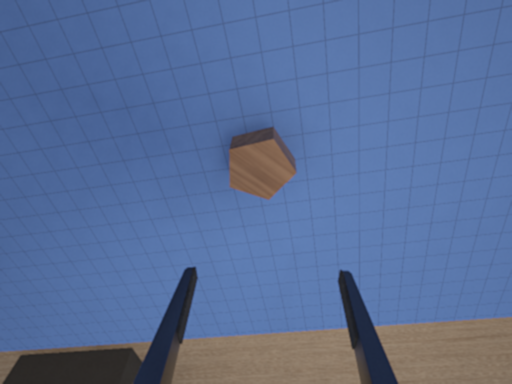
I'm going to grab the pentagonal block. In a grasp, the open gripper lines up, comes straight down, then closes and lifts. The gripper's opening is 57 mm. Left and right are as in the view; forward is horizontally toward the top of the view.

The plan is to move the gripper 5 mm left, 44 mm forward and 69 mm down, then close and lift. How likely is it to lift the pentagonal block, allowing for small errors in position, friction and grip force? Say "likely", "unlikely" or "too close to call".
unlikely
